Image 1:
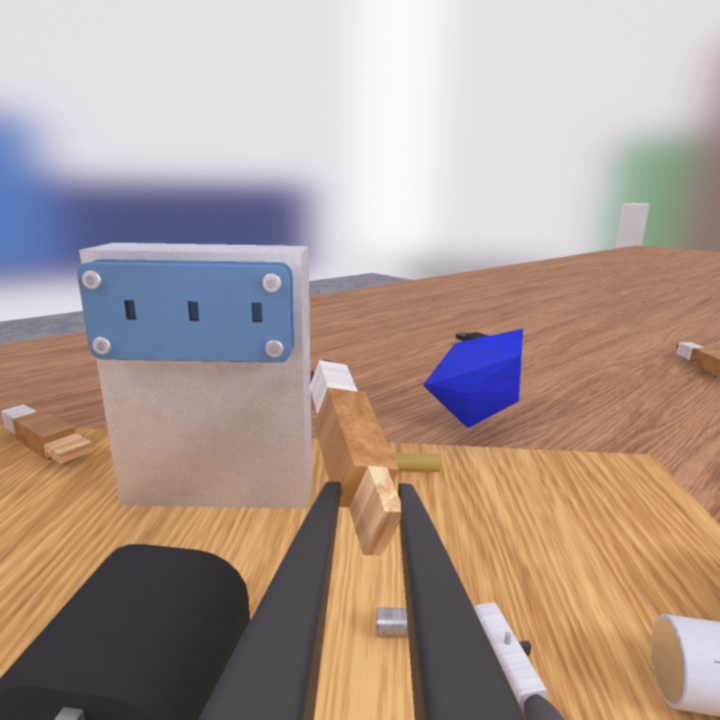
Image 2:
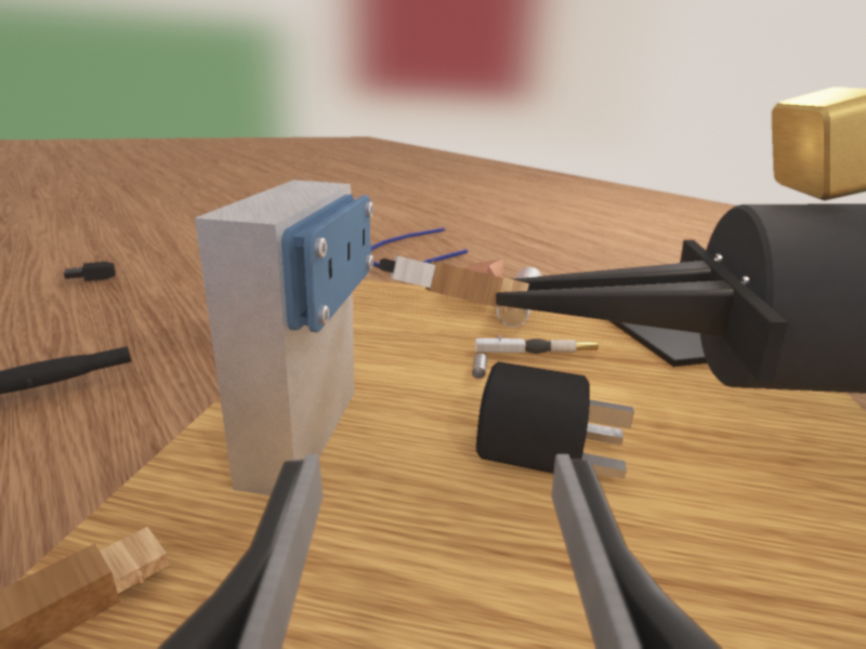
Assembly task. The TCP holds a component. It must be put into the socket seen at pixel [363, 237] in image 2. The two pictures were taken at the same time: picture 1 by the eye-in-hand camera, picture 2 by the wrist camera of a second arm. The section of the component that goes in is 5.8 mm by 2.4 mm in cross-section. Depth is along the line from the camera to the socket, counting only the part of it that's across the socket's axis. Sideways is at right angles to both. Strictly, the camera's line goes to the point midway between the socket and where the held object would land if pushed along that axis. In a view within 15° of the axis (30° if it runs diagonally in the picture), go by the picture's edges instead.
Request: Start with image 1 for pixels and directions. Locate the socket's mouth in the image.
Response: (256, 312)
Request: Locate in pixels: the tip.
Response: (324, 364)
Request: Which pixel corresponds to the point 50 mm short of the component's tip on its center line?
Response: (359, 465)
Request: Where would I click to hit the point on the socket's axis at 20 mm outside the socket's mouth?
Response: (243, 327)
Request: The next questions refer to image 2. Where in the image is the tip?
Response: (379, 263)
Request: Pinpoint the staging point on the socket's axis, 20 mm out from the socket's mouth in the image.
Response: (412, 241)
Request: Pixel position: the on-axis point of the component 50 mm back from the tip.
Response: (480, 287)
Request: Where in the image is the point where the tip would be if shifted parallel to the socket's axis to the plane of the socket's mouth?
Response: (377, 263)
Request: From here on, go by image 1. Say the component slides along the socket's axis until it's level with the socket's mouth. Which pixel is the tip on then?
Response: (324, 363)
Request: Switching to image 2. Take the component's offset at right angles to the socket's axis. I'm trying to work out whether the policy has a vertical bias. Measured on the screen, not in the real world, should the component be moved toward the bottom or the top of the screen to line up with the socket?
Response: Top
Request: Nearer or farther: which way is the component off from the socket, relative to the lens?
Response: Farther
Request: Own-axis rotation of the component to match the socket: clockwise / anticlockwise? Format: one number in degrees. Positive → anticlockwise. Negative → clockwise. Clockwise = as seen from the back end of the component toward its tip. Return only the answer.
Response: 17
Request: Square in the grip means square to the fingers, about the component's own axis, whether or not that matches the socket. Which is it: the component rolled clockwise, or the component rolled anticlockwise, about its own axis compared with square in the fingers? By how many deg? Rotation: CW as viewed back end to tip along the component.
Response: Clockwise, 20 deg
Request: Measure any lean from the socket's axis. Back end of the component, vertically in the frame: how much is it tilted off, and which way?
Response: 9°, down
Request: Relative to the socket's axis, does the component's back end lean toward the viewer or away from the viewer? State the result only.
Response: Away
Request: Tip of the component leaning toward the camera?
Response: Yes
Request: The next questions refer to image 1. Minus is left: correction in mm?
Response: -28.2 mm
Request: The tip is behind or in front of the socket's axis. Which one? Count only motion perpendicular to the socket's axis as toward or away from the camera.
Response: Behind
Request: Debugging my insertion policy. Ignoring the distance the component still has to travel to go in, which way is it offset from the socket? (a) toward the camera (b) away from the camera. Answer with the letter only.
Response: b
